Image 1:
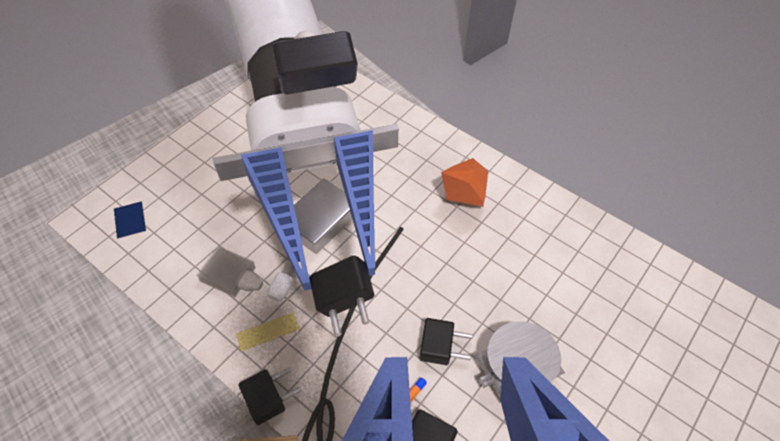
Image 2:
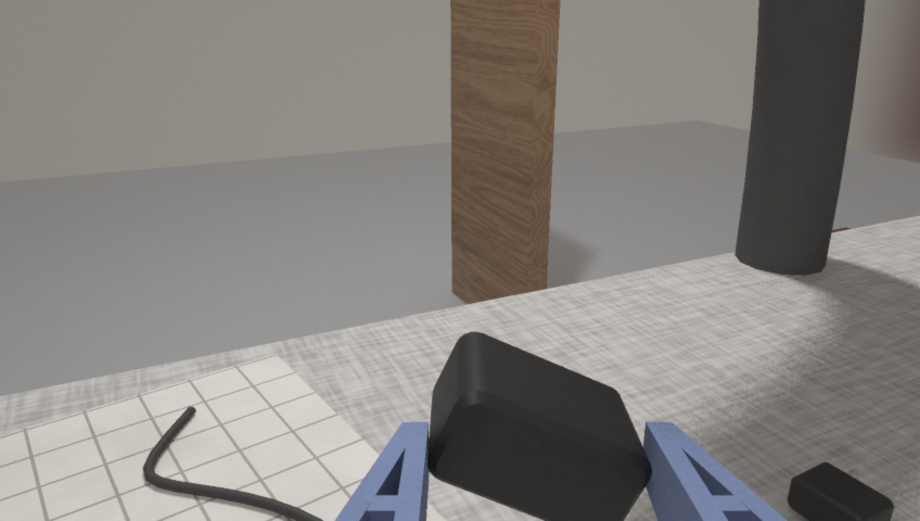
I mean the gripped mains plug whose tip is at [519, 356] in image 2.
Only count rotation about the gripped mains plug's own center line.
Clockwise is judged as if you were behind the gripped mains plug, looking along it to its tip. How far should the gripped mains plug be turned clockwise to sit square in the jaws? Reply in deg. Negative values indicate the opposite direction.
-24.5
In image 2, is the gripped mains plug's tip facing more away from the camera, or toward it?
away
